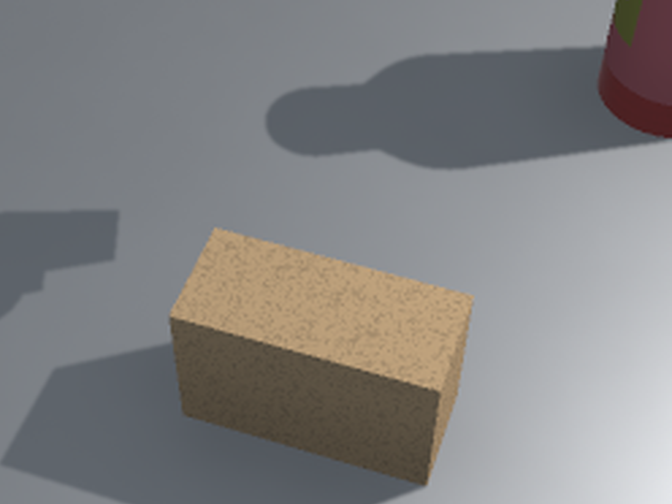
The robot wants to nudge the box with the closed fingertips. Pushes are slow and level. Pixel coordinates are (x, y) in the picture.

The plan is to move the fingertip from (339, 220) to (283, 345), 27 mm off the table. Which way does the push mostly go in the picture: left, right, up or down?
down

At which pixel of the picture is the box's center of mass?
(321, 358)

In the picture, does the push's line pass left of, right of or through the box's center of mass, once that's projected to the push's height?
Left of it

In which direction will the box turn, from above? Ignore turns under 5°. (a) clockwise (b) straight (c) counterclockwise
c
